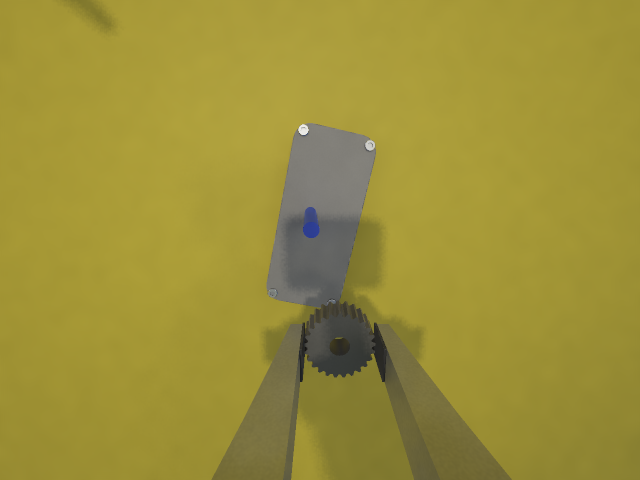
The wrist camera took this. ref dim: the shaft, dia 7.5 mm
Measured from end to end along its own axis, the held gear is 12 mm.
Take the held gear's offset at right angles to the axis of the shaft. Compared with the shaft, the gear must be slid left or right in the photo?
Left

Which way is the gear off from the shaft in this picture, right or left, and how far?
Right, 5.0 mm

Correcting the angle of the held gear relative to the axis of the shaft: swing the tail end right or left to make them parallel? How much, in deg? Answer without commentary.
2.2 deg right

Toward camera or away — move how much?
43.8 mm toward the camera.

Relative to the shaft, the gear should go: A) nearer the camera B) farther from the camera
A

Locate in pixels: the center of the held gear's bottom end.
(337, 330)

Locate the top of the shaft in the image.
(311, 230)

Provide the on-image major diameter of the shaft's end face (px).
17

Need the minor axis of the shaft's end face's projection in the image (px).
16

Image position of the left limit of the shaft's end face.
(303, 231)

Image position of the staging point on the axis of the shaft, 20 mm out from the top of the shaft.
(311, 240)

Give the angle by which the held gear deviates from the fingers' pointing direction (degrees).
0.0

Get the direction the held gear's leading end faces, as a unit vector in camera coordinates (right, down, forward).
[0.00, -0.22, 0.98]

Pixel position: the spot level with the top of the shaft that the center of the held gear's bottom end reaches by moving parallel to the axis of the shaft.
(335, 315)

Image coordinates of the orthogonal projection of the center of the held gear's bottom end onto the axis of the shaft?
(311, 236)

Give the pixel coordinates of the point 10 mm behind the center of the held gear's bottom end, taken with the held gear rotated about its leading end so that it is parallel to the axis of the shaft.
(340, 344)
